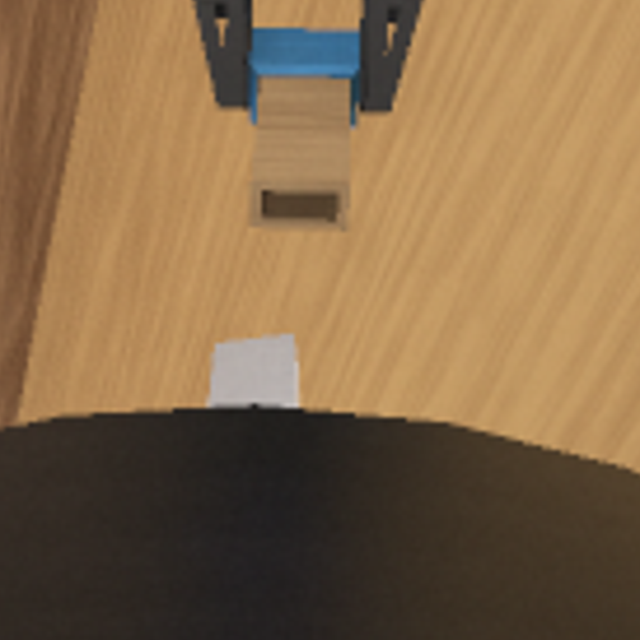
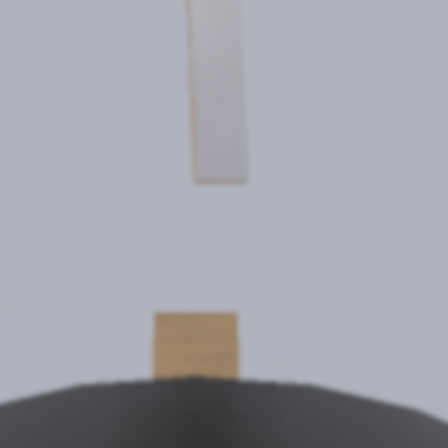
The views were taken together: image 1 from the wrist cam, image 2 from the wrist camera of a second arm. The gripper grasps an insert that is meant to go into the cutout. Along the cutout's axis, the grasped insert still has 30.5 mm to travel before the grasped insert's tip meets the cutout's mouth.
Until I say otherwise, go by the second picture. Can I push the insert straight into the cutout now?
No. Tilt the insert's back end 25 degrees away from the viewer, pivoting on its tip. Roll it 9 degrees clockwise, as seen from its back end. Move the insert 5 mm to the left. Then push it straight in.
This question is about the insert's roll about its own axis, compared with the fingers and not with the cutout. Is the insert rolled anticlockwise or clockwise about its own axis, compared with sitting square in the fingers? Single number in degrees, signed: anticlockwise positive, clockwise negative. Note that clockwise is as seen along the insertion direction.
9
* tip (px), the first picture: (256,355)
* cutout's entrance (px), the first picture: (300,206)
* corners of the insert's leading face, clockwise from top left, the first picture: (214,343), (293,333), (298,366), (219,377)
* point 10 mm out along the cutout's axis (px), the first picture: (298,252)
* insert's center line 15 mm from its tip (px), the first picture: (255,396)
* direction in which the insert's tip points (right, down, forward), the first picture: [0.00, -0.19, 0.98]
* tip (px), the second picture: (221,181)
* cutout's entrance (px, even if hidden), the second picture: (195,325)
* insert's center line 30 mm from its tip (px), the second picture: (214,31)
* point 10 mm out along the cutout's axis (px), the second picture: (195,275)
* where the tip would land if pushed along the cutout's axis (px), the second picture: (223,324)
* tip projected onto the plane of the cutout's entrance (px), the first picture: (266,204)
